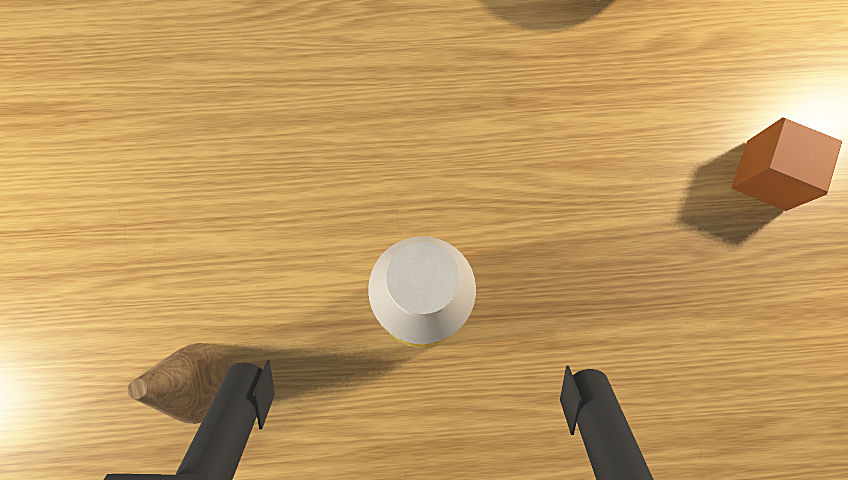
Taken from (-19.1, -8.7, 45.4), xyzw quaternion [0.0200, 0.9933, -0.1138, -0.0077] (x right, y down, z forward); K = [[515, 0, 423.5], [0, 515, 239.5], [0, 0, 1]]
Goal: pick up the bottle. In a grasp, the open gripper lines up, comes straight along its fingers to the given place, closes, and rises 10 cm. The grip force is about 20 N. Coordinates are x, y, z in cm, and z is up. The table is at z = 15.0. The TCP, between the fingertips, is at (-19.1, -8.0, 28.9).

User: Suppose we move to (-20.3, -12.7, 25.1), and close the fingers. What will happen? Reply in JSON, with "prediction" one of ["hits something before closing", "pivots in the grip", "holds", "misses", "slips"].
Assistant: {"prediction": "holds"}

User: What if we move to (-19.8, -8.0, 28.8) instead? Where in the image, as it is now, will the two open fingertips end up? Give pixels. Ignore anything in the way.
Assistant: (294, 378) and (582, 383)

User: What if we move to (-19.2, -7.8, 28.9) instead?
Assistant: (273, 385) and (564, 390)
